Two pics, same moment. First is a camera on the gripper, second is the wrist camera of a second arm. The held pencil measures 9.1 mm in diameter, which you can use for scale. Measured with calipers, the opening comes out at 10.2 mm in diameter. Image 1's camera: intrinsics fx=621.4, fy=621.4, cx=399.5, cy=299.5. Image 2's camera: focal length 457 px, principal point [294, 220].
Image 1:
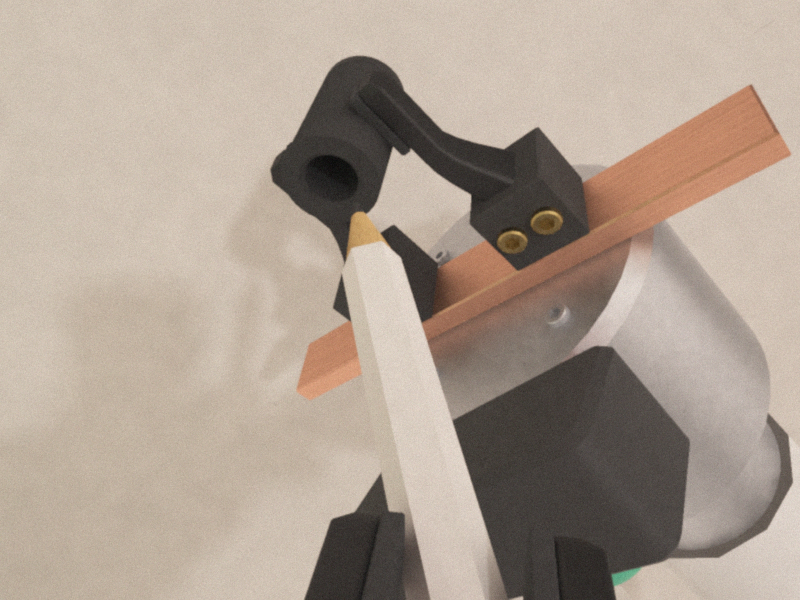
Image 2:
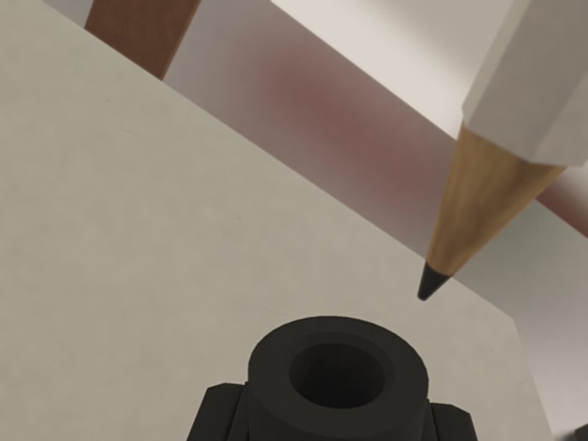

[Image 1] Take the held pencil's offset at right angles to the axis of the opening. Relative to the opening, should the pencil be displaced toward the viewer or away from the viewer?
Away from the viewer

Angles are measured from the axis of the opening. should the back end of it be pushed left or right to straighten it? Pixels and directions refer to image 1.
left

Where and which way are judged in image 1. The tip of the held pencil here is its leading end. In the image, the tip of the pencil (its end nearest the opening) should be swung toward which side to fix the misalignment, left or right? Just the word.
right

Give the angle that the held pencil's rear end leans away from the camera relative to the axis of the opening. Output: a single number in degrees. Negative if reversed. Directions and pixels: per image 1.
-8.8

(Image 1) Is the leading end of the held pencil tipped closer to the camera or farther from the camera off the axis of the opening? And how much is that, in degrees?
Farther, 8.8°
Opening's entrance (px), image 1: [330, 181]
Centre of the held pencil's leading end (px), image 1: [356, 205]
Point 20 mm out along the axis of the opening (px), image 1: [303, 250]
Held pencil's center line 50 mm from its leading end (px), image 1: [419, 454]
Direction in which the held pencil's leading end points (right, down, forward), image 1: [-0.19, -0.66, 0.73]
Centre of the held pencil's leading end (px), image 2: [421, 297]
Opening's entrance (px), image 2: [336, 365]
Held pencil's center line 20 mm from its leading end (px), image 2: [548, 83]
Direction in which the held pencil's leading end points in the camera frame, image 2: [-0.25, 0.79, 0.56]
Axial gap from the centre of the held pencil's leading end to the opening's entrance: 10.5 mm
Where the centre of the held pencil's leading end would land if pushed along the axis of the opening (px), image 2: [409, 390]
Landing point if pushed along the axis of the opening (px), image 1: [367, 171]

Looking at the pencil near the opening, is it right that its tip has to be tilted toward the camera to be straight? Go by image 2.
Yes

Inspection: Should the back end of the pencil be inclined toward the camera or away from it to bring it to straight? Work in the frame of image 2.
The back end should be inclined 10.4° away from the camera.
